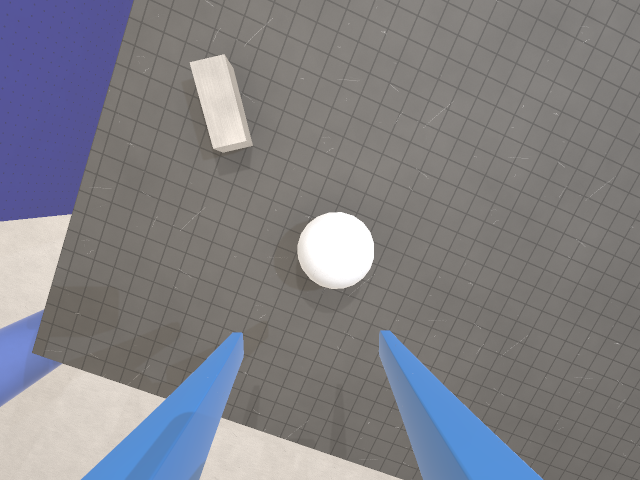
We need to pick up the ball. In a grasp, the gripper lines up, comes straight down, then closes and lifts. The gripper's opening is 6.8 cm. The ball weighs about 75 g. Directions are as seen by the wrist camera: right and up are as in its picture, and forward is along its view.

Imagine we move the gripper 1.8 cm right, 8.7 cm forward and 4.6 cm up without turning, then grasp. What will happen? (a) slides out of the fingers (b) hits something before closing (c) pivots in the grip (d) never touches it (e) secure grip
e
